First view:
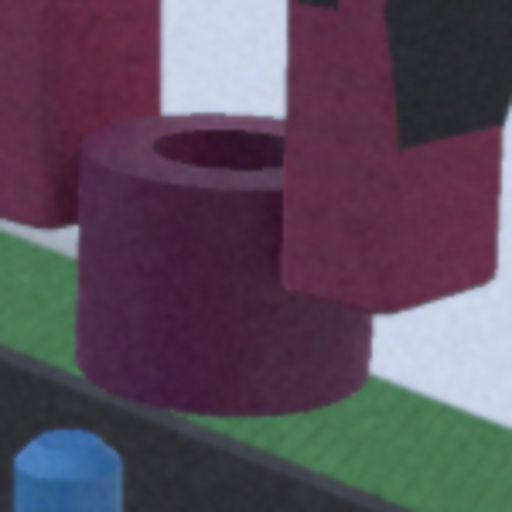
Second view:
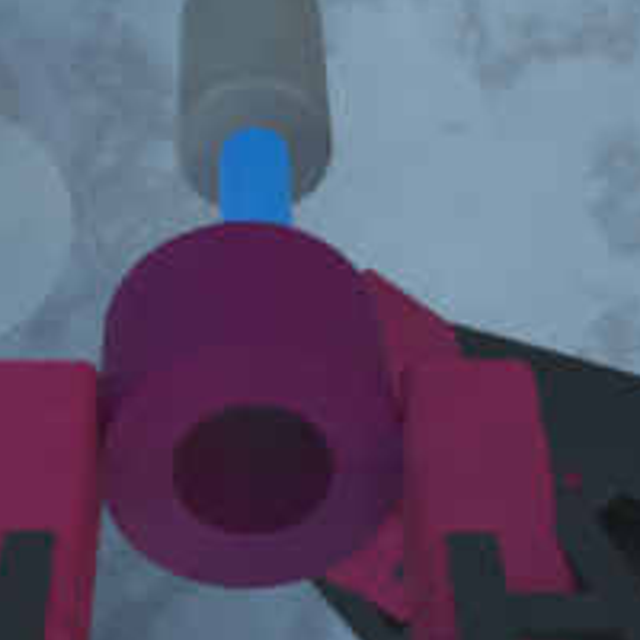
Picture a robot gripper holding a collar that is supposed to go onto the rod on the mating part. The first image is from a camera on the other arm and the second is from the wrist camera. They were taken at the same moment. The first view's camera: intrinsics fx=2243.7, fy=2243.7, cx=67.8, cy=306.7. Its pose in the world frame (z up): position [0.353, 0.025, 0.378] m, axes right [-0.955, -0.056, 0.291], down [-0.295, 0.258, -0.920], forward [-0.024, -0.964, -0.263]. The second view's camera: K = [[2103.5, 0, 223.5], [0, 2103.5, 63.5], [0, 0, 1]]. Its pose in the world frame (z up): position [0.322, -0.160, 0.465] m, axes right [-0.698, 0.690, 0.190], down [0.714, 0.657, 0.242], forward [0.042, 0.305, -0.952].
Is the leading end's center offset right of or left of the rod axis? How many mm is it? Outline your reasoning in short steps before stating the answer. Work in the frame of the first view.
Leading end at (221, 366), rod at (67, 440)
Gap along the axis ≈ 0.8 mm
Pushed straight on, it lands at (221, 378)
Its miss has a component of 152.7 px right
Scale that way ≈ 17.03 px/mm
Offset = 152.7 / 17.03 = 9.0 mm
Answer: Right, 9.0 mm
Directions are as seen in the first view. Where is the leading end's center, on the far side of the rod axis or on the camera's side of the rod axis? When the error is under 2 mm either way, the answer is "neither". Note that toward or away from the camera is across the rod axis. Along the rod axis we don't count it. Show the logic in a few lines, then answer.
The first view: leading end at (221, 366), rod at (67, 440)
The second view: leading end at (241, 337), rod at (263, 504)
Let g be the gap along the axis, d the offset away from the first view's camera, and s the offset to the right in the first view
s ≈ 9.0 mm
In the first view it looks 4.5 mm out along the axis: 0.94 g + 0.34 d - 0.01 s = 4.5
In the second view it looks -10.6 mm out along the axis: 0.63 g - 0.57 d - 0.53 s = -10.6
Solving: g = 0.8 mm, d = 11.2 mm
Answer: Far side
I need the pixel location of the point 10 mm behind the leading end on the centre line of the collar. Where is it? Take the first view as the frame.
(229, 208)
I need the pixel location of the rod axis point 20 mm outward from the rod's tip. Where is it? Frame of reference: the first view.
(67, 91)
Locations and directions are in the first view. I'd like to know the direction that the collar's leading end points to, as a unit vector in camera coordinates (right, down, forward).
[-0.03, 0.95, 0.32]
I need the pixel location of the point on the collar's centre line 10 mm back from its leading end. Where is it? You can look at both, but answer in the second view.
(249, 432)
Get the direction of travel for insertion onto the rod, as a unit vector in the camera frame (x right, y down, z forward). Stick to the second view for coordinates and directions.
[0.00, -0.46, 0.89]
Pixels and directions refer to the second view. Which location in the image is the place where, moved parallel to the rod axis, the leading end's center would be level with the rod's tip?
(241, 329)
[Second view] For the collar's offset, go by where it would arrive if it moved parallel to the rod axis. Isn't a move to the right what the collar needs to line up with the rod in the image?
Yes
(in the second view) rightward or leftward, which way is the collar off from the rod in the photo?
leftward
